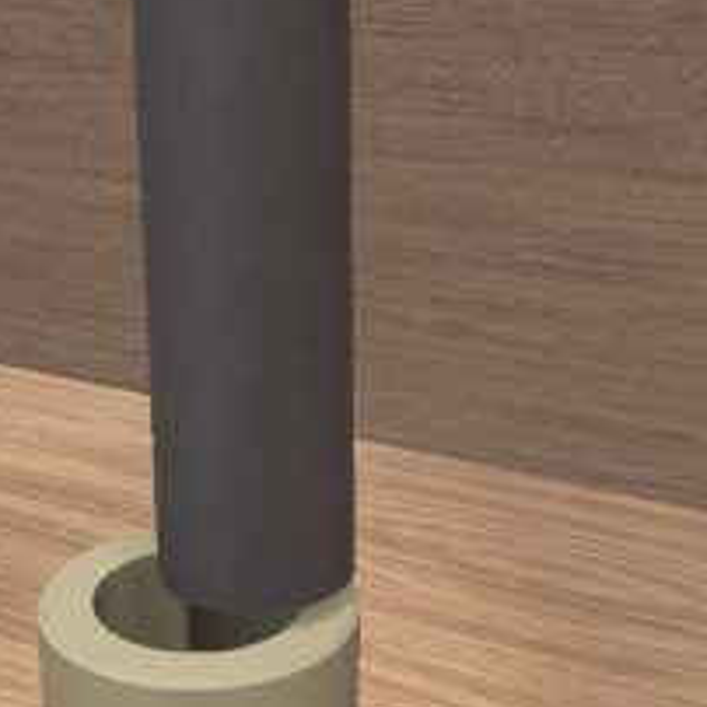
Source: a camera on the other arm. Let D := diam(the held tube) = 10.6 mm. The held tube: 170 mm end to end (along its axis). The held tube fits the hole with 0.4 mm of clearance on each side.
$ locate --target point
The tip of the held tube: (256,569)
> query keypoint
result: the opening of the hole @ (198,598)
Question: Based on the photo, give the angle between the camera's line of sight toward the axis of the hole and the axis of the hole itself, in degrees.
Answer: 60°
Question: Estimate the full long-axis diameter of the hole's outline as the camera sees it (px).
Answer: 213 px
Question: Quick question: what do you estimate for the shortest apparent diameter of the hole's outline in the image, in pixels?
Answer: 105 px
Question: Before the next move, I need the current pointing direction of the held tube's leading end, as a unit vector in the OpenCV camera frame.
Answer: [0.04, 0.89, 0.46]
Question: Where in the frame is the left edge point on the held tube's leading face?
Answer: (158,572)
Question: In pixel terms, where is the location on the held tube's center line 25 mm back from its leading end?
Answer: (243,111)
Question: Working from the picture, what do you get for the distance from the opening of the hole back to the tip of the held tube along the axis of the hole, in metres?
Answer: 0.0013 m
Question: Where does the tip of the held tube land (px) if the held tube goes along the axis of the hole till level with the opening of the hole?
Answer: (256,590)
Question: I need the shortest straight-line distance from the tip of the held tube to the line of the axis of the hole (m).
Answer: 0.0033 m
